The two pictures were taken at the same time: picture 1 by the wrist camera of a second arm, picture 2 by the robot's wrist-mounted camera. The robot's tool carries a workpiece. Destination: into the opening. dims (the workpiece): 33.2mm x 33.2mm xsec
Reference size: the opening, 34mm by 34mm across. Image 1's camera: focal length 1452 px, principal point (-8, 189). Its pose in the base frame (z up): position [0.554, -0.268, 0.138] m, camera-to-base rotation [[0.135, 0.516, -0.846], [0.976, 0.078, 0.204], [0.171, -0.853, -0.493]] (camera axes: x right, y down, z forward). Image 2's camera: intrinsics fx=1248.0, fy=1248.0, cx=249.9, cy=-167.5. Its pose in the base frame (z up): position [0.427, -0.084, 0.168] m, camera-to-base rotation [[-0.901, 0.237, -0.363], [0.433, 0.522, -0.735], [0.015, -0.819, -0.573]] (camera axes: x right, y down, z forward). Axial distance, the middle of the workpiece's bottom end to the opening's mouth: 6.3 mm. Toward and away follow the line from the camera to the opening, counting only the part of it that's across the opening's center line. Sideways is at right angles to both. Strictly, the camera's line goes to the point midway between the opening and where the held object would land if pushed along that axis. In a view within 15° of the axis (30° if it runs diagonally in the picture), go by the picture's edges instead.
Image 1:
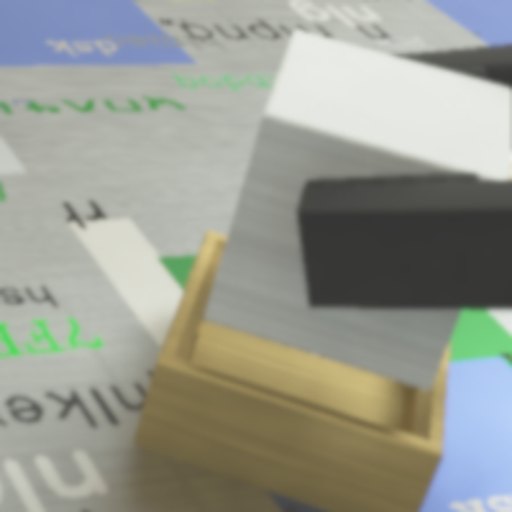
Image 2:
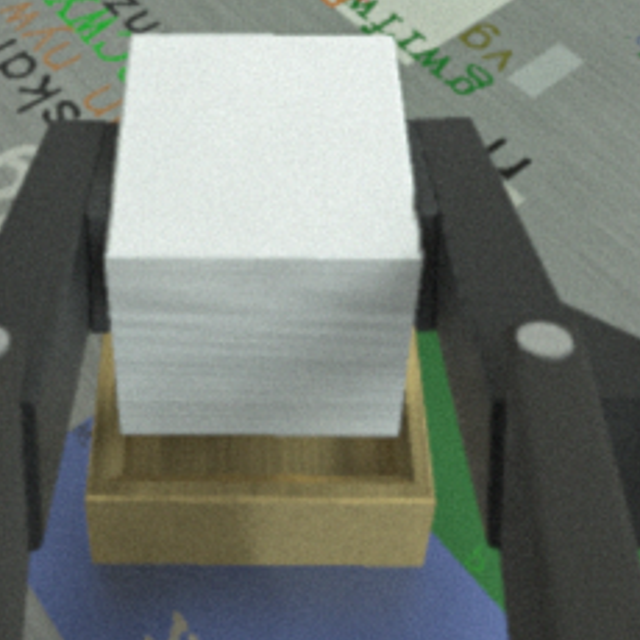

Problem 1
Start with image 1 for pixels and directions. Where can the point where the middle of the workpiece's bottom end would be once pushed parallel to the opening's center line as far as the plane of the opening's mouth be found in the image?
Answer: (315, 331)
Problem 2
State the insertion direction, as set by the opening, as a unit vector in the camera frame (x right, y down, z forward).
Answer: [-0.17, 0.85, 0.49]
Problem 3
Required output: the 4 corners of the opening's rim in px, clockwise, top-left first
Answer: (226, 247), (427, 310), (416, 428), (189, 354)
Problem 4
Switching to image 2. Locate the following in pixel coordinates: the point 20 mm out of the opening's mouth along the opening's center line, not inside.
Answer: (262, 247)
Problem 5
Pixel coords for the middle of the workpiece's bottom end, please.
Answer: (258, 314)
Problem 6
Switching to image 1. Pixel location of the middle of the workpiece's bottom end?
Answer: (326, 299)
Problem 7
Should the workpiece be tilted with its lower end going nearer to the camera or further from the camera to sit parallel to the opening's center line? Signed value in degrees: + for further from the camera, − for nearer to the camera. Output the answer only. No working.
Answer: -0.4
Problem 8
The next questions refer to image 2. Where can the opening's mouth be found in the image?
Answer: (259, 341)
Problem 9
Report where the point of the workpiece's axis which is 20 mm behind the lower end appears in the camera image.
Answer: (260, 215)
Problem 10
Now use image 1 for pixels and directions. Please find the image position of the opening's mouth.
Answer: (314, 331)
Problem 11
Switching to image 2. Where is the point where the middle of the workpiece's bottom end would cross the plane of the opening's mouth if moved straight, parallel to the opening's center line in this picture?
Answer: (258, 342)
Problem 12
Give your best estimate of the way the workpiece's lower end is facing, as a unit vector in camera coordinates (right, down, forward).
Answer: [-0.01, 0.82, 0.57]
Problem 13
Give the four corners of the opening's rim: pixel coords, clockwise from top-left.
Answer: (141, 234), (375, 236), (397, 467), (121, 464)
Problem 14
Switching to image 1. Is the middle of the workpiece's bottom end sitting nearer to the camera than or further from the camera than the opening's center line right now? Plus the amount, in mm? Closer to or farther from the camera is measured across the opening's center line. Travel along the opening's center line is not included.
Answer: 0.2 mm nearer
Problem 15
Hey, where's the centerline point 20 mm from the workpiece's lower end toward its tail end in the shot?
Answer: (364, 188)
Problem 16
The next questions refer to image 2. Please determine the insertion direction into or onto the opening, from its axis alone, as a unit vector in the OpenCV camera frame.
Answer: [-0.01, 0.82, 0.57]
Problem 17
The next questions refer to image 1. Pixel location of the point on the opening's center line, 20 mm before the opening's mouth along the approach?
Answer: (352, 223)
